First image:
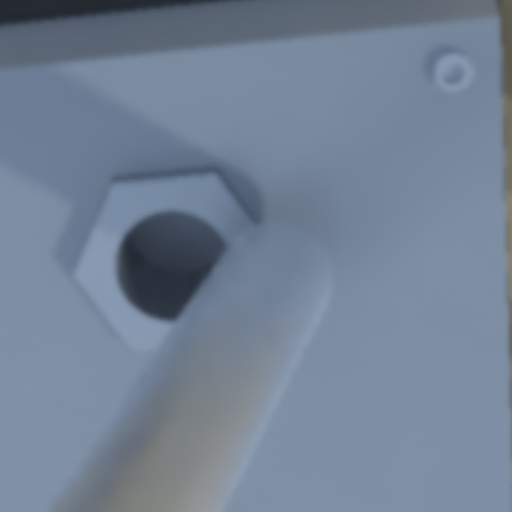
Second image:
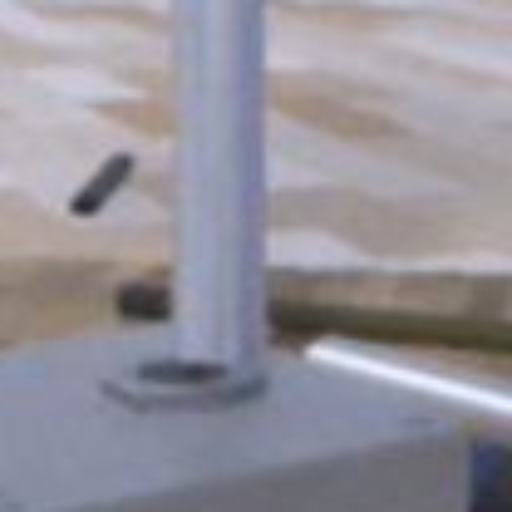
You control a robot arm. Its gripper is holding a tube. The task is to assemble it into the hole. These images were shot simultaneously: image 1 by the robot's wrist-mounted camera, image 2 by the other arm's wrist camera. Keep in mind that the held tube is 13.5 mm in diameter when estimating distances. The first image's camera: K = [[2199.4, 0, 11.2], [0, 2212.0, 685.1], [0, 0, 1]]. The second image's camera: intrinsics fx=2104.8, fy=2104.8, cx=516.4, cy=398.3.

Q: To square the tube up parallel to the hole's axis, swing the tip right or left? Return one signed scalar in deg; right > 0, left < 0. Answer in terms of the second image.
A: 1
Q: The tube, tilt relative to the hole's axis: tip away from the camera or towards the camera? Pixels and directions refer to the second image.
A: towards
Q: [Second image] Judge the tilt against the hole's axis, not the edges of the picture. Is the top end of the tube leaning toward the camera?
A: No
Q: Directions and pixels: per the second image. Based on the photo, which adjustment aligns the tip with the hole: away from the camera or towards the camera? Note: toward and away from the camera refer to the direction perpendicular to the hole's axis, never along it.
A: away
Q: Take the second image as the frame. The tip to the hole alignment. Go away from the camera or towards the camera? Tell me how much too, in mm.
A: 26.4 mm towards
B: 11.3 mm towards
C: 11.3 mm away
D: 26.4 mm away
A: C
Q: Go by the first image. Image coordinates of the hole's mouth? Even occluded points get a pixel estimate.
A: (172, 267)
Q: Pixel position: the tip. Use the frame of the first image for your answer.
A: (275, 278)
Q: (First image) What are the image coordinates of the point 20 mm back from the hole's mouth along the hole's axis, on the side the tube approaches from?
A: (160, 329)
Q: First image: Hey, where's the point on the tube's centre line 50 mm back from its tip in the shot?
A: (194, 414)
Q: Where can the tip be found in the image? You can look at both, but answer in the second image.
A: (219, 358)
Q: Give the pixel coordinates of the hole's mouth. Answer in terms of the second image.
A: (182, 371)
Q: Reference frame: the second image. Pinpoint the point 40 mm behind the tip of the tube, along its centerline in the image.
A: (218, 83)
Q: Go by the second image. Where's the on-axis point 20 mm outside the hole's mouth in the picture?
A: (178, 243)
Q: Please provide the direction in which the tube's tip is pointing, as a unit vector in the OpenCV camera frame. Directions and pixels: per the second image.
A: [-0.01, 0.99, 0.12]
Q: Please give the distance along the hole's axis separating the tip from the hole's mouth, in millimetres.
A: 5.0 mm
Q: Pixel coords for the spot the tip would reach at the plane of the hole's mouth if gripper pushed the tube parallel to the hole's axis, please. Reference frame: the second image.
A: (220, 390)
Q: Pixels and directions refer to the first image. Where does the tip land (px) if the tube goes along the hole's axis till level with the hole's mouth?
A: (276, 264)
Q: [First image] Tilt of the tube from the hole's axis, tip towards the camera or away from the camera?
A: away
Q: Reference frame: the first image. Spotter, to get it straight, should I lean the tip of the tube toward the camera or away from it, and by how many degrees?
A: Toward the camera, 4°
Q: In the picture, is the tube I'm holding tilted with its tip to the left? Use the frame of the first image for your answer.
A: No
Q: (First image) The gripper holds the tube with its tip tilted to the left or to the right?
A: The tip is tilted to the right.
